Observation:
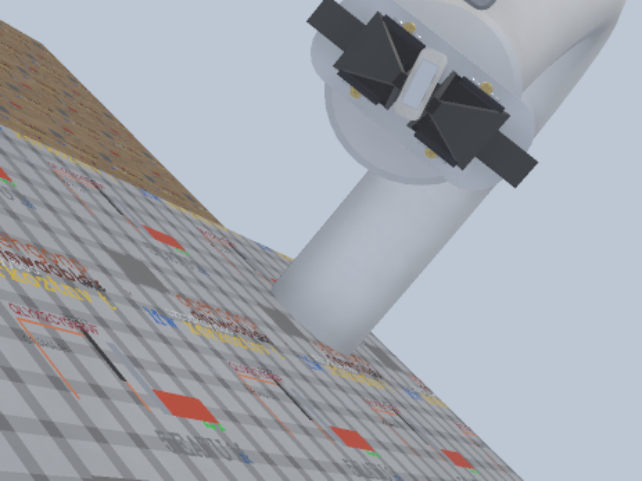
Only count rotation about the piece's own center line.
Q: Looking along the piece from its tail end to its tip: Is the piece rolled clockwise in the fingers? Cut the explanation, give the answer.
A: Yes
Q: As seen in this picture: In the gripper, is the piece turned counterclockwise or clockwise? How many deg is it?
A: 14 deg counterclockwise
